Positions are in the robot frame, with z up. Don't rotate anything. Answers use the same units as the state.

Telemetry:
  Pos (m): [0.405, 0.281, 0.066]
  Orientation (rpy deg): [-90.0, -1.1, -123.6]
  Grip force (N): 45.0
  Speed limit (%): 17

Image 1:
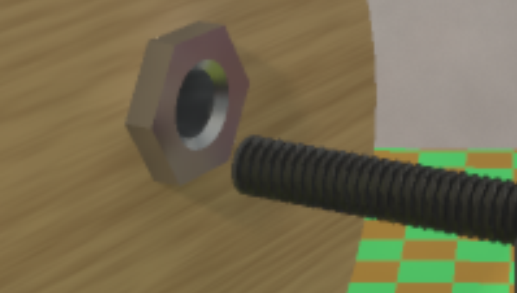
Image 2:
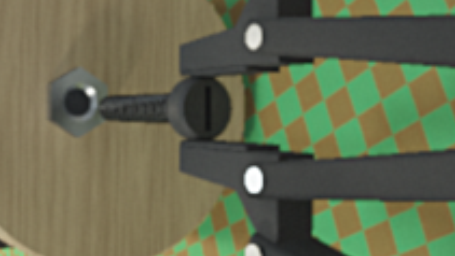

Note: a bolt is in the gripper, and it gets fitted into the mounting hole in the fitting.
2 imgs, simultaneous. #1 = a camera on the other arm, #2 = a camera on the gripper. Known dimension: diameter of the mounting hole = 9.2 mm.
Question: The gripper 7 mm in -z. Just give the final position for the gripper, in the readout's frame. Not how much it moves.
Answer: [0.405, 0.281, 0.059]
